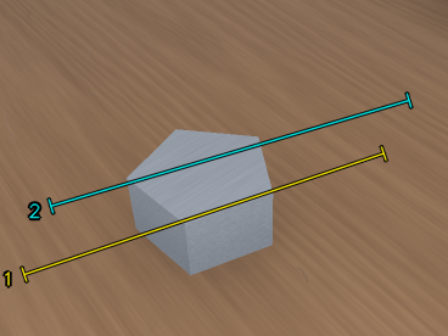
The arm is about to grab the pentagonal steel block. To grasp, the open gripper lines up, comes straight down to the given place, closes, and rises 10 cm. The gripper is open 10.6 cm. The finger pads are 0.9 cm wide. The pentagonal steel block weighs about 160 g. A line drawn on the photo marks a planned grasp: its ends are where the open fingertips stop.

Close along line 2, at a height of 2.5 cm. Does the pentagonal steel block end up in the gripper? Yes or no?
No
